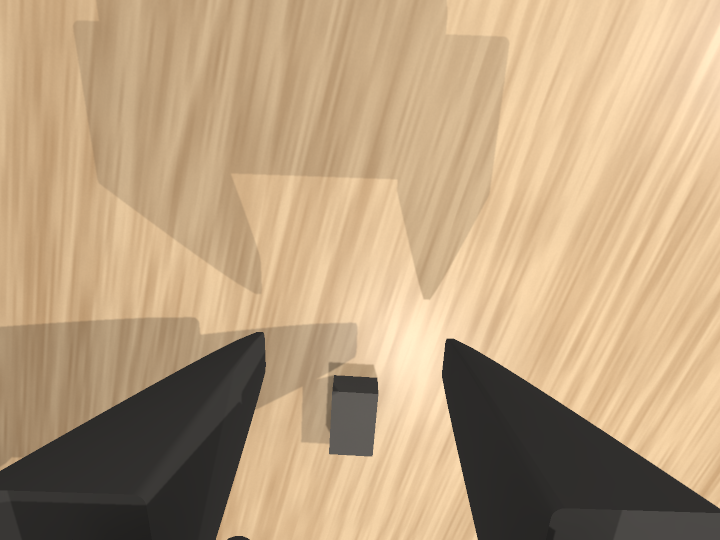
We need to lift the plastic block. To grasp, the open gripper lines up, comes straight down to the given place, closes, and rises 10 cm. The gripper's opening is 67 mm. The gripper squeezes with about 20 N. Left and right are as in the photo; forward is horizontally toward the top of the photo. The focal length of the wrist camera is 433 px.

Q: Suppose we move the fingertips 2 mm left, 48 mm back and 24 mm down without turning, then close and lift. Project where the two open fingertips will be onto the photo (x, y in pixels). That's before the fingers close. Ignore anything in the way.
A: [279, 416] and [424, 421]

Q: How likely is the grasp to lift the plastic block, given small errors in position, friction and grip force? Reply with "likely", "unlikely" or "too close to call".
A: likely
